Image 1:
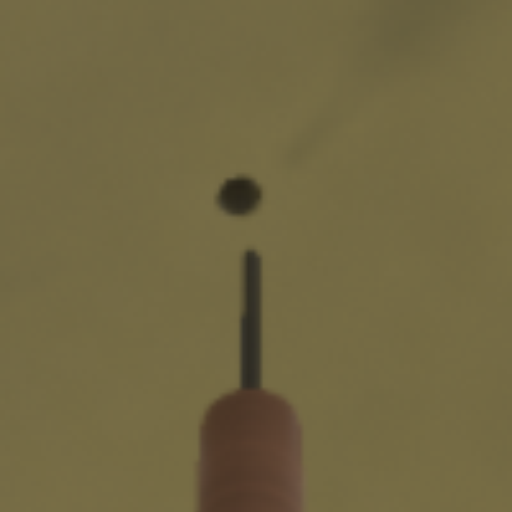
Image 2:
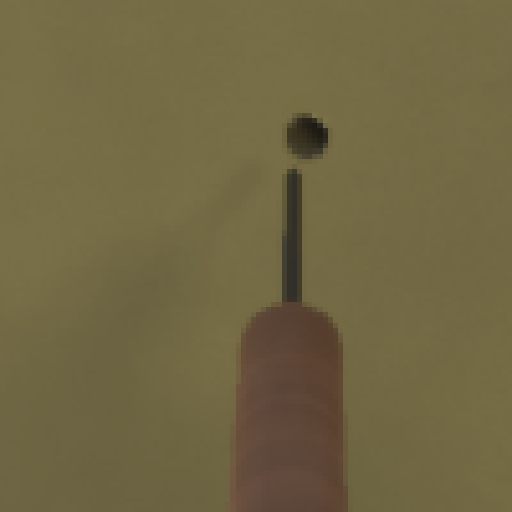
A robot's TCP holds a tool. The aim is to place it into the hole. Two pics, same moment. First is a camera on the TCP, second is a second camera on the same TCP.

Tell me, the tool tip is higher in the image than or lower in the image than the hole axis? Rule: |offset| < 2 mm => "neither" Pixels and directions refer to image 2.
neither
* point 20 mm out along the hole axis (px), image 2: [267, 192]
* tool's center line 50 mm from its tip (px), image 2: [289, 406]
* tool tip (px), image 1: [251, 248]
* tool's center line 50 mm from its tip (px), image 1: [250, 493]
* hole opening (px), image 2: [306, 137]
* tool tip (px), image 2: [293, 167]
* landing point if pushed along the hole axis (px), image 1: [231, 198]

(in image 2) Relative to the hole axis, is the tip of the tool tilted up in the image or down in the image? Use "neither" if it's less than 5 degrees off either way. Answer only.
up

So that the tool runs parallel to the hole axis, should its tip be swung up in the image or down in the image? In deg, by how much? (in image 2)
down, 6 degrees
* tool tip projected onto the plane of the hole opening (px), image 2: [313, 138]
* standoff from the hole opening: 11 mm
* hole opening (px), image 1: [239, 198]
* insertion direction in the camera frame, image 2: [0.17, -0.35, 0.92]
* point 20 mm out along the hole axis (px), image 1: [276, 290]

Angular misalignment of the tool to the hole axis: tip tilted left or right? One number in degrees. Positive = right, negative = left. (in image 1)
+9

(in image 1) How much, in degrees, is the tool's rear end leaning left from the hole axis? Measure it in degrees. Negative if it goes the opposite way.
+9
